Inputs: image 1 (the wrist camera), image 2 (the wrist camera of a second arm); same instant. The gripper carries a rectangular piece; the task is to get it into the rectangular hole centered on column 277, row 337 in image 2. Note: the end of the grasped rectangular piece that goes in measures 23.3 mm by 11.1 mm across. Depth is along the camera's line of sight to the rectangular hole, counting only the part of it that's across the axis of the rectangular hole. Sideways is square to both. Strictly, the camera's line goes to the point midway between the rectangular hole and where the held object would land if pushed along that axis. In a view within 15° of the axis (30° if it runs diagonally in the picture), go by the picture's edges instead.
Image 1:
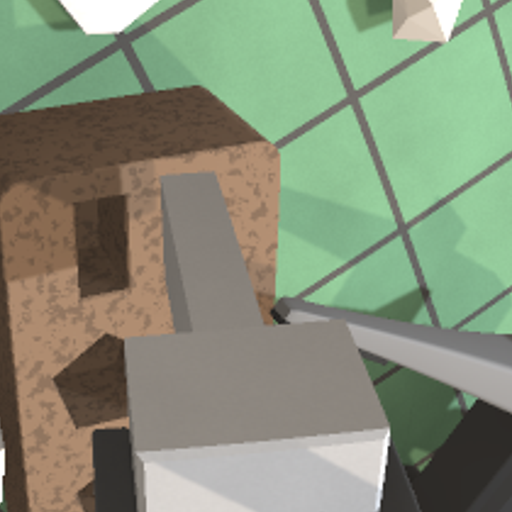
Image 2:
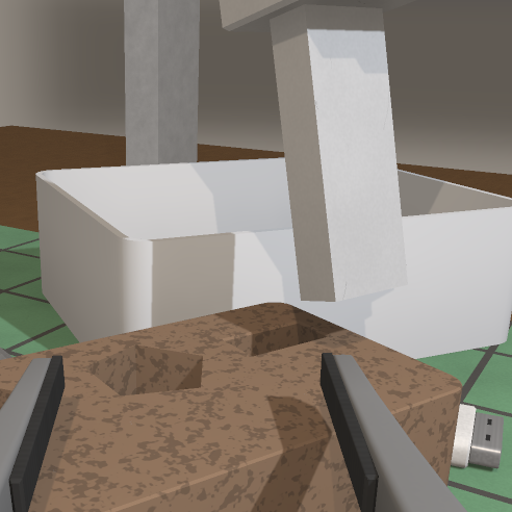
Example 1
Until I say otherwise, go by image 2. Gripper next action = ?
Swing the rectangular piece's rear end 10° to the right and 11° toward the viewer, pivoting on its tip. Move the rectangular piece 17 mm to the left and 4 mm away from the viewer. Then push it straight in.
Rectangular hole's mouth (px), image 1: x=102, y=248
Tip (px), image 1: x=189, y=224
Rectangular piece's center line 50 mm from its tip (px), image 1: x=223, y=367
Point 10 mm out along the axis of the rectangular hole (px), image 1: x=116, y=270
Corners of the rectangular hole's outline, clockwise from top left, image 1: x=74, y=204, x=125, y=195, x=128, y=290, x=79, y=299
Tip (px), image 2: x=354, y=292
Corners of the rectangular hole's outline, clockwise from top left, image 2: x=224, y=339, x=298, y=321, x=328, y=335, x=253, y=355
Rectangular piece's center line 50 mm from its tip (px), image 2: x=332, y=69
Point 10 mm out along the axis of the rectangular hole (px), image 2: x=279, y=298
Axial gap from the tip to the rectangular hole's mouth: 14 mm
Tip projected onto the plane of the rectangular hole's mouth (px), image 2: x=349, y=349
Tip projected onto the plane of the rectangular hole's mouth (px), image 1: x=165, y=196
